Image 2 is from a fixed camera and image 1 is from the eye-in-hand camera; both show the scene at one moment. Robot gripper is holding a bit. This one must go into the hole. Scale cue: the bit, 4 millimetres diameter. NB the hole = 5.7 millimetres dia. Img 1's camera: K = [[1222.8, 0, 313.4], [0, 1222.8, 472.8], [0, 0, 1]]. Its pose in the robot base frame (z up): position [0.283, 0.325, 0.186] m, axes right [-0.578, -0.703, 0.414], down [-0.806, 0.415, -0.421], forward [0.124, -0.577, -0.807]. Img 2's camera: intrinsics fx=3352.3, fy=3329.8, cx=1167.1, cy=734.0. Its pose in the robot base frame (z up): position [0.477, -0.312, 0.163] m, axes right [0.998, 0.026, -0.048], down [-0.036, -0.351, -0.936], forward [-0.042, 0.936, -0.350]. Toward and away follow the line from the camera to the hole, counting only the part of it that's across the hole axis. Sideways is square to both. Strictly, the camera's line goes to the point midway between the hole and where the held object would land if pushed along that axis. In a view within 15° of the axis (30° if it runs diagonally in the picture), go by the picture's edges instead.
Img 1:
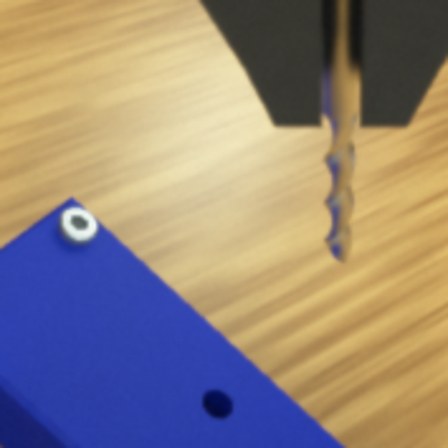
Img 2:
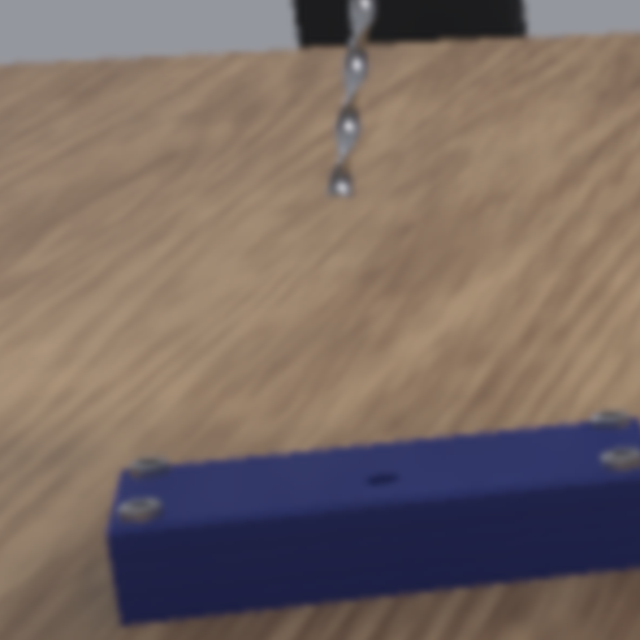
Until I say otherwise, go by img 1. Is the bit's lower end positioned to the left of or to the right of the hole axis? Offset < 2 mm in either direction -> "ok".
ok
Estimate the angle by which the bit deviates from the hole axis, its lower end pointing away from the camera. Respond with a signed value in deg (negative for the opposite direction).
21
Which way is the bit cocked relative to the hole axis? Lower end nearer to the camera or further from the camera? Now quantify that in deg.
Further, 21°
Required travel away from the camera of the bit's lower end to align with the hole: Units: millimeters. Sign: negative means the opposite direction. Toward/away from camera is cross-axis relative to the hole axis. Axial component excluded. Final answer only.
0
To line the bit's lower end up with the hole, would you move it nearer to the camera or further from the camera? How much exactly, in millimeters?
0 mm
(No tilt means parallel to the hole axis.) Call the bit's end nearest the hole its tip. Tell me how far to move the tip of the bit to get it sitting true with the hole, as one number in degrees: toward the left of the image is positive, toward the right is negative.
16°
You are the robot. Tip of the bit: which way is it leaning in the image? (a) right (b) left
a
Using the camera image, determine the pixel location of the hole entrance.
[217, 404]
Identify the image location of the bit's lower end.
[337, 251]
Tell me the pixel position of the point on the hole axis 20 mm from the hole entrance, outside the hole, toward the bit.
[262, 344]
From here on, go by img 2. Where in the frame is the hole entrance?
[382, 479]
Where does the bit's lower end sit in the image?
[339, 196]
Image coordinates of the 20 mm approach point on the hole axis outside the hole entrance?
[365, 360]
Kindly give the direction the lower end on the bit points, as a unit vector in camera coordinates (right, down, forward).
[-0.10, 0.99, -0.08]
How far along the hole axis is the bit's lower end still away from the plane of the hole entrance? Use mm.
47 mm
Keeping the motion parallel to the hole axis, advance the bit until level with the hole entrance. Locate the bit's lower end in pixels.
[377, 479]
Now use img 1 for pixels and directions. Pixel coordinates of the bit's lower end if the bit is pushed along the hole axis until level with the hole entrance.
[219, 408]
